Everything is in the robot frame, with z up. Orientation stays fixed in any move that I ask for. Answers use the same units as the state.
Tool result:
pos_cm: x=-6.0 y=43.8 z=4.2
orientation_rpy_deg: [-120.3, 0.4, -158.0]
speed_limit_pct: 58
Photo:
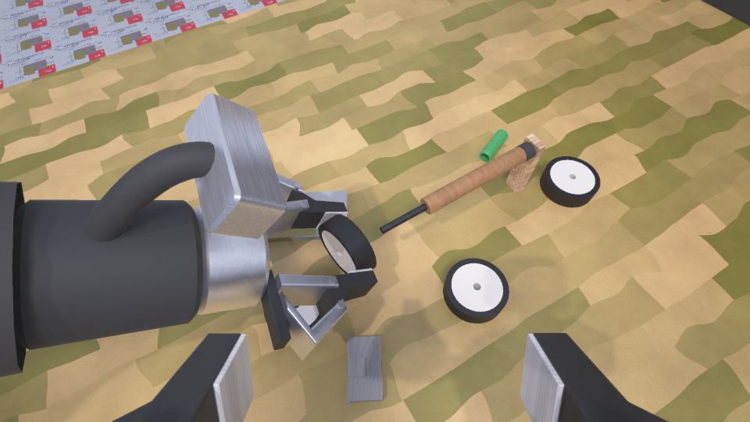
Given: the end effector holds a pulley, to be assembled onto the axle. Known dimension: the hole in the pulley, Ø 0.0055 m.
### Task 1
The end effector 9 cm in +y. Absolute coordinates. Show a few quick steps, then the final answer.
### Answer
Now at x=-6.0 y=43.8 z=4.2
Move by x=0.0 y=9.0 z=0.0
x: -6.0 + 0.0 = -6.0
y: 43.8 + 9.0 = 52.8
z: 4.2 + 0.0 = 4.2
Final answer: x=-6.0 y=52.8 z=4.2
